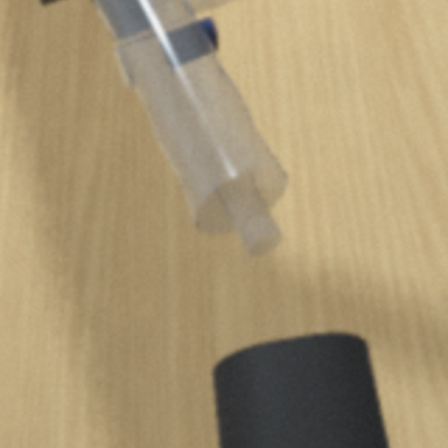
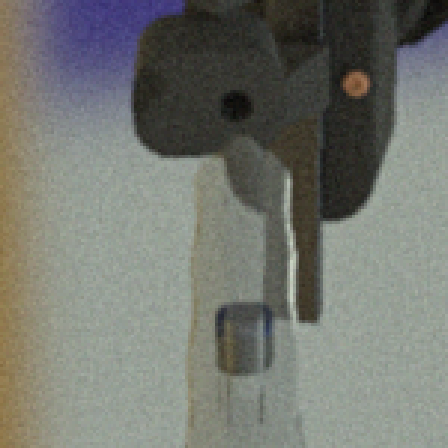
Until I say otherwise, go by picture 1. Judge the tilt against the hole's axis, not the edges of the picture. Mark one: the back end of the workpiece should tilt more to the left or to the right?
right

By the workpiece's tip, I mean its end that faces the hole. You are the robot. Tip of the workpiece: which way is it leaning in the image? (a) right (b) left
a

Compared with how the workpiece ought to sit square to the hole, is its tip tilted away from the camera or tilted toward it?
Toward it

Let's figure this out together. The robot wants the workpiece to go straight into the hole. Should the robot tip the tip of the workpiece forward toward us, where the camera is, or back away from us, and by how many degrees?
Back away from us, 2.4 degrees.

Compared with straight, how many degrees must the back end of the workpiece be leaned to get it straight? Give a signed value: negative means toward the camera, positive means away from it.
-2.4°
